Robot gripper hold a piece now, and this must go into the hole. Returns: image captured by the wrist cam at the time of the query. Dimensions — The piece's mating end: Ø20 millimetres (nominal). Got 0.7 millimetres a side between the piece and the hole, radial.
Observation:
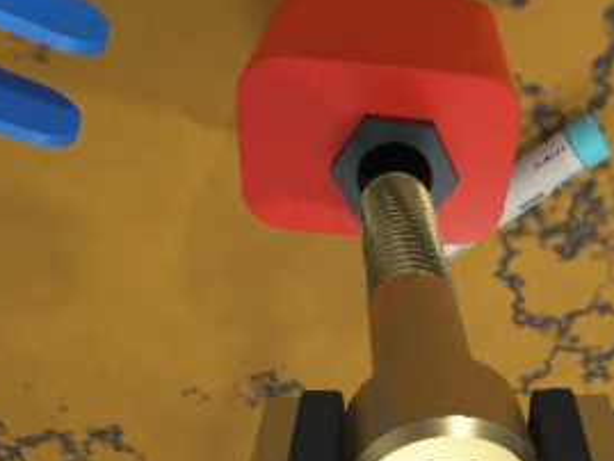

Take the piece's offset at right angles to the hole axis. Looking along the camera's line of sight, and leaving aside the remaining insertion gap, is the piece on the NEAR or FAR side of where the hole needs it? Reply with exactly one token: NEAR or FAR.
FAR

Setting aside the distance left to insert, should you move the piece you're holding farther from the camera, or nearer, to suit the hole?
Nearer

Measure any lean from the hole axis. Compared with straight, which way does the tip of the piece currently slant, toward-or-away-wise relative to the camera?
Away from the camera

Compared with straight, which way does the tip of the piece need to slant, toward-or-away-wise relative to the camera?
Toward the camera

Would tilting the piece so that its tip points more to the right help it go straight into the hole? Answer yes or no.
yes
